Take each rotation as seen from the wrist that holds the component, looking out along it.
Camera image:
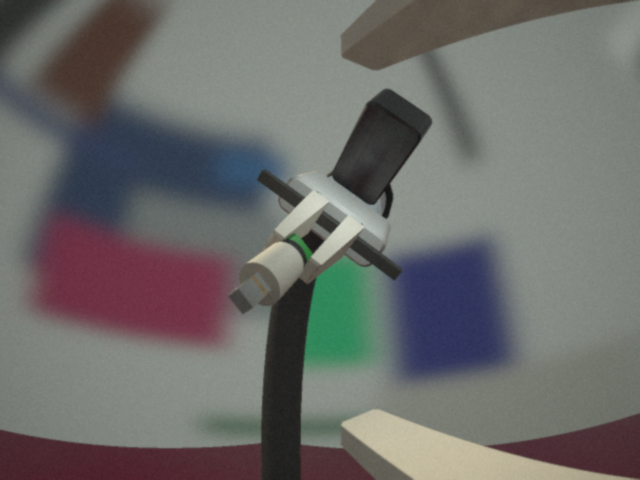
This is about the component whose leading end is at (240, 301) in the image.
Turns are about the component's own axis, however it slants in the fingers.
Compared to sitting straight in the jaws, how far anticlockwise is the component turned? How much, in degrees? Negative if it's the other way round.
18
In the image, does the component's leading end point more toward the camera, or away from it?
Toward
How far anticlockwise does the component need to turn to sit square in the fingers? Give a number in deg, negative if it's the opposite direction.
-18
